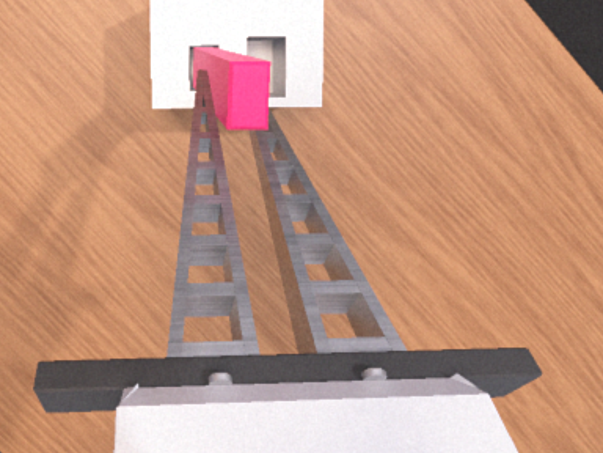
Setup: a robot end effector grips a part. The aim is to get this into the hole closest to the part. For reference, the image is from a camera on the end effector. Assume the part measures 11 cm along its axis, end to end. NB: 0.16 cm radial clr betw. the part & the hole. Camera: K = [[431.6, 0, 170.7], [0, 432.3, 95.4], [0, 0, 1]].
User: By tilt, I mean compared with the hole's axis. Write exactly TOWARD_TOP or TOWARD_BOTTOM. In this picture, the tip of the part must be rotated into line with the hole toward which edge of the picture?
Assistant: TOWARD_BOTTOM
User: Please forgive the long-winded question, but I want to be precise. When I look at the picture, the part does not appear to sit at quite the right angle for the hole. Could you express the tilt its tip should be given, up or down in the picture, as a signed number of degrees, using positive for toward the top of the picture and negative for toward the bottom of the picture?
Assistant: -5°
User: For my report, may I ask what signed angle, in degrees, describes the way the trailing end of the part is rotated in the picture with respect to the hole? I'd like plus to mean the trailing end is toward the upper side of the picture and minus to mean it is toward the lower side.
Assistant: -5°
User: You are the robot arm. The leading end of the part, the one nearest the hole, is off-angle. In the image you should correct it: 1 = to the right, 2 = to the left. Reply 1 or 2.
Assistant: 1
